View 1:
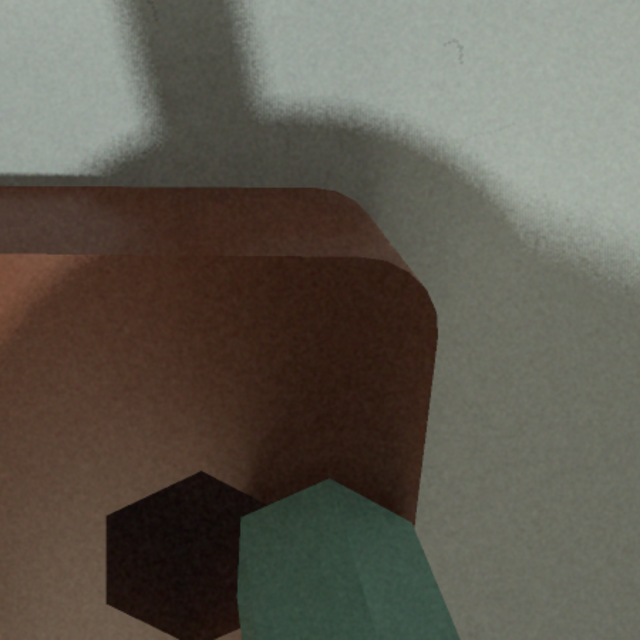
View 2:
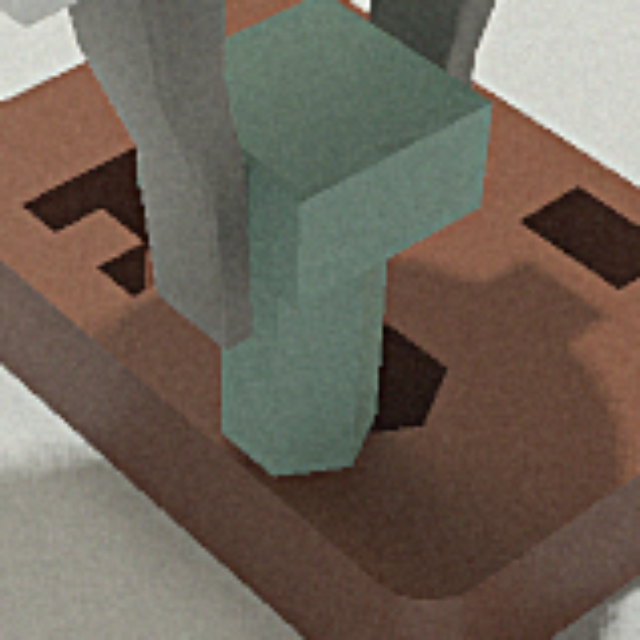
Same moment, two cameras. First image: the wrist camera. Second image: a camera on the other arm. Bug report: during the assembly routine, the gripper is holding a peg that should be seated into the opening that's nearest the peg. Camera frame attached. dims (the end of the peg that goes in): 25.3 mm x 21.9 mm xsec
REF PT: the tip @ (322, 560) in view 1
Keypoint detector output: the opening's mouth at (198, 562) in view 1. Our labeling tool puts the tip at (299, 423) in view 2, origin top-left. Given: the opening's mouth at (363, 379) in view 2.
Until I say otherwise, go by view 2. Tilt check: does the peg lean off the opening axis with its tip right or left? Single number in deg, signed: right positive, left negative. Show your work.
Tip at (299, 423)
50 mm back along its center line: (309, 176)
If it were straight, that would be at (303, 179)
The difference has a component of 5.5 px right
At about 6.93 px/mm, that's 5.5 / 6.93 = 0.8 mm
Its tail end leans asin(0.8 / 50) = 1° that way, so its tip points left
Answer: -1
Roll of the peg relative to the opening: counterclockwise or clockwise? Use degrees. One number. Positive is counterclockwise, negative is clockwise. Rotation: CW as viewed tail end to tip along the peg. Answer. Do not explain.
0
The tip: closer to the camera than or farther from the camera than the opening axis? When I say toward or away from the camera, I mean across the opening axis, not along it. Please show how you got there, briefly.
View 2: tip at (299, 423), opening at (363, 379)
View 1: tip at (322, 560), opening at (198, 562)
Let g be the gap along the axis, d the offset away from view 2's camera, and s the offset to the right in view 2
s ≈ -10.3 mm
In view 2 it looks -7.6 mm out along the axis: 0.72 g + 0.69 d + 0.01 s = -7.6
In view 1 it looks 16.3 mm across the axis (right is positive): -0.75 d - 0.66 s = 16.3
Solving: g = 1.7 mm, d = -12.7 mm
Answer: closer
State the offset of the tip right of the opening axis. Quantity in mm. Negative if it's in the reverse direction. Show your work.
Tip at (299, 423), opening at (363, 379)
Gap along the axis ≈ 1.8 mm
Pushed straight in, it lands at (299, 431)
Its miss has a component of 62.8 px left
Scale that way ≈ 6.1 px/mm
Offset = 62.8 / 6.1 = 10.3 mm
Answer: -10.3
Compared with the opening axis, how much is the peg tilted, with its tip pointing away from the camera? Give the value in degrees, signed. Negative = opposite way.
-1
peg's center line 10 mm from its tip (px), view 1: (336, 617)
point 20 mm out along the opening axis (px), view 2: (368, 289)
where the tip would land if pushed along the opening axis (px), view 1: (319, 551)
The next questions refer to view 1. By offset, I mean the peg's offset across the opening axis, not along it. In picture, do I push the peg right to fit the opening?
No
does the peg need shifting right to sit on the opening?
no
